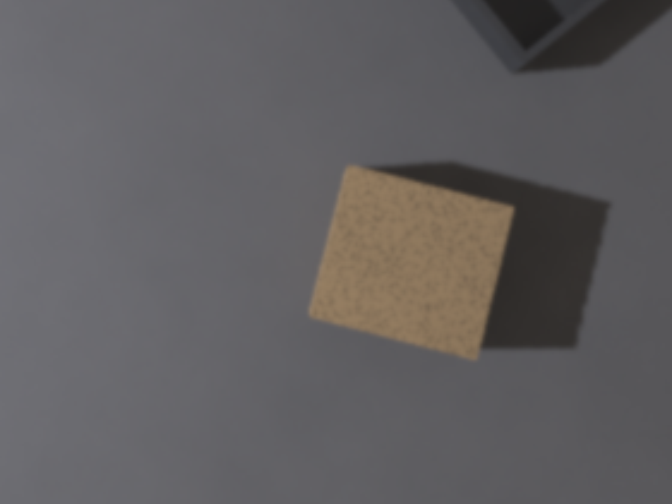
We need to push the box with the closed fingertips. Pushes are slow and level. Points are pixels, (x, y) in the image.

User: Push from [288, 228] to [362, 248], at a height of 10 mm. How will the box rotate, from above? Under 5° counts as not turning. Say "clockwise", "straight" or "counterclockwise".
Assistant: straight
